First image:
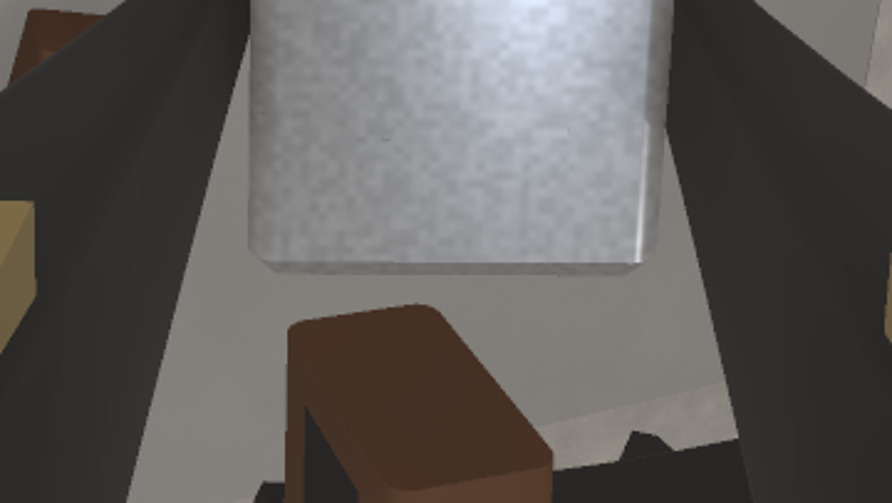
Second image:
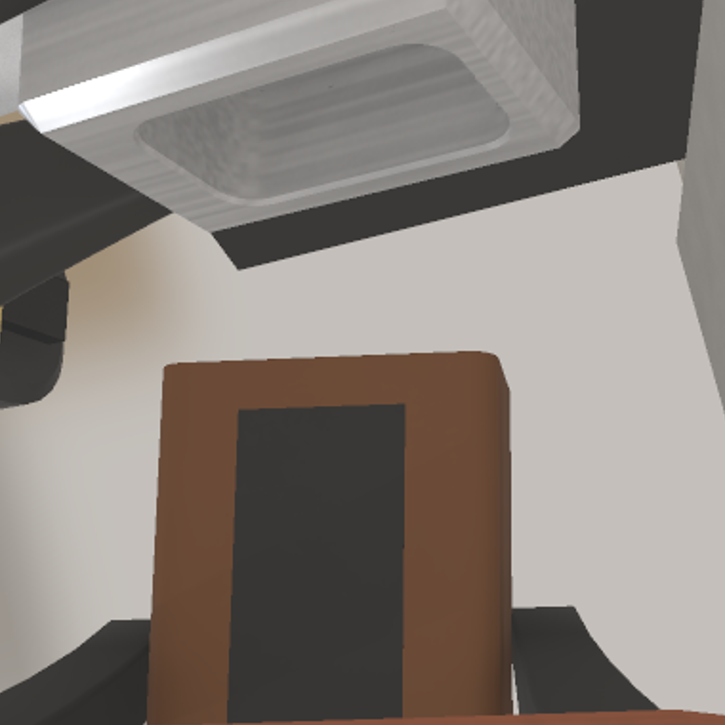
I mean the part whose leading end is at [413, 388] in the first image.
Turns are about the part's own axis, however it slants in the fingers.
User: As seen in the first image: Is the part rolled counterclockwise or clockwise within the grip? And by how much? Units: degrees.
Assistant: 8 deg clockwise
